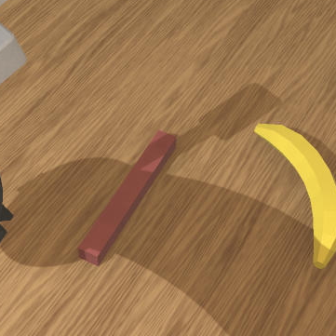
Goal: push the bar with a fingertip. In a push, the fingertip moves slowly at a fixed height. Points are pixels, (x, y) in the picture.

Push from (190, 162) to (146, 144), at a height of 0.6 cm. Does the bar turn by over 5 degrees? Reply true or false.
true
